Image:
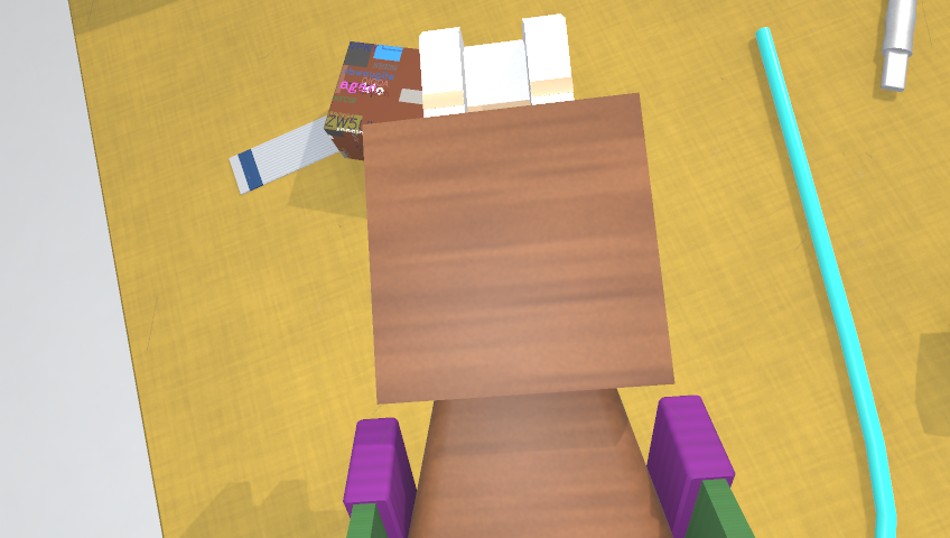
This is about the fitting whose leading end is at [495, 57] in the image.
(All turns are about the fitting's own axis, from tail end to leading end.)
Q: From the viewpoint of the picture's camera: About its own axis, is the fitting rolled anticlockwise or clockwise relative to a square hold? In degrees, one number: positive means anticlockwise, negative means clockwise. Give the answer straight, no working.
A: 3

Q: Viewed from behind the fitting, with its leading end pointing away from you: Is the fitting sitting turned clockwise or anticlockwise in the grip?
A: anticlockwise
